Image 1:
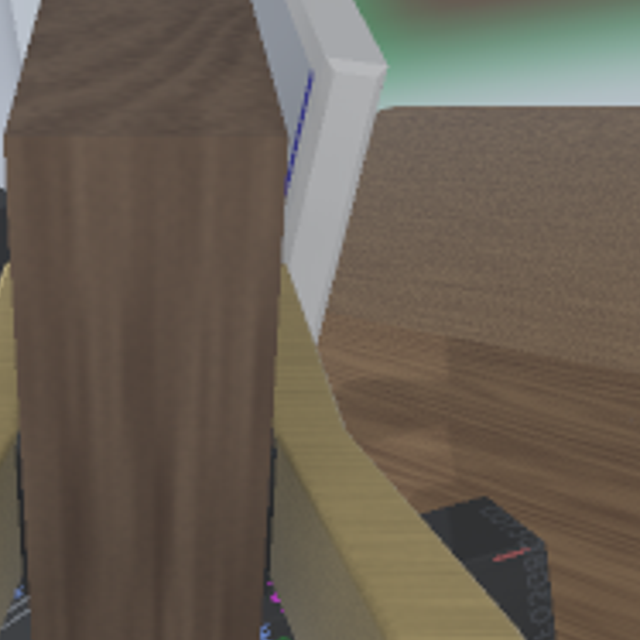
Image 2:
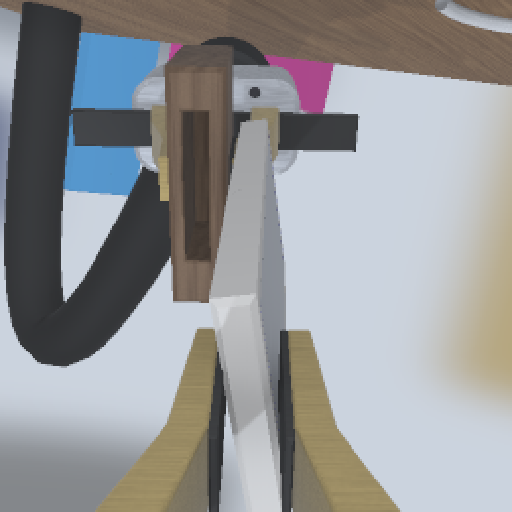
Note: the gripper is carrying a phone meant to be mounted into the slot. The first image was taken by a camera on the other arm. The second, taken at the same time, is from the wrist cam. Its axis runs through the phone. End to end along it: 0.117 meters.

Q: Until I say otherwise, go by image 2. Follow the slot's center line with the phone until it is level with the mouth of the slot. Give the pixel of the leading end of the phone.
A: x=264, y=192

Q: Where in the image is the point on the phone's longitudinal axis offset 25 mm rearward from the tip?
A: x=262, y=225

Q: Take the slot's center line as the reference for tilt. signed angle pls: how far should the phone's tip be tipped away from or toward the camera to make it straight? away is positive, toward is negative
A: +2.2°

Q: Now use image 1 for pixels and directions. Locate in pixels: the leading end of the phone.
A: x=314, y=244

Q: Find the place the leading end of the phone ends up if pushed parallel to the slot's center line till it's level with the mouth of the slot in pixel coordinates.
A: x=318, y=257

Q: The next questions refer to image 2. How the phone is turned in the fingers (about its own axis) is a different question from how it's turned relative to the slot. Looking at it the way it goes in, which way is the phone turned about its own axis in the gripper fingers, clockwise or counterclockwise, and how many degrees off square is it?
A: 8.4° counterclockwise

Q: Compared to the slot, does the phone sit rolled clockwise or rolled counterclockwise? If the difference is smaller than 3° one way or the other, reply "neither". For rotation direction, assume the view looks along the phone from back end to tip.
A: Counterclockwise

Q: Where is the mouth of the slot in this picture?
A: x=196, y=189

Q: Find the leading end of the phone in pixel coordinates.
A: x=264, y=196

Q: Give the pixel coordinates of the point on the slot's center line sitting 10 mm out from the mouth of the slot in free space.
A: x=193, y=199

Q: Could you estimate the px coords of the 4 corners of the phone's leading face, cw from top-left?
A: x=246, y=124, x=263, y=122, x=280, y=261, x=265, y=263

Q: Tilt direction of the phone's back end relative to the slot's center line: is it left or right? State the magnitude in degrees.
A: 0.9° left

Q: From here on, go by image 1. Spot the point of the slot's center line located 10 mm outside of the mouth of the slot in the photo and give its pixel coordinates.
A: x=143, y=226

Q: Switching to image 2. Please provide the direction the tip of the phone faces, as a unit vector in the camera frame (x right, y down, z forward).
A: [0.03, -0.48, 0.88]

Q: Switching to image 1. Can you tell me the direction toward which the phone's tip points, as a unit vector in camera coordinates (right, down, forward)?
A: [0.02, 0.50, -0.87]

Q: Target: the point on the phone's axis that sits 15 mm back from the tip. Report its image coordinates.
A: x=299, y=191

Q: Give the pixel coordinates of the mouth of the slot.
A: x=143, y=261
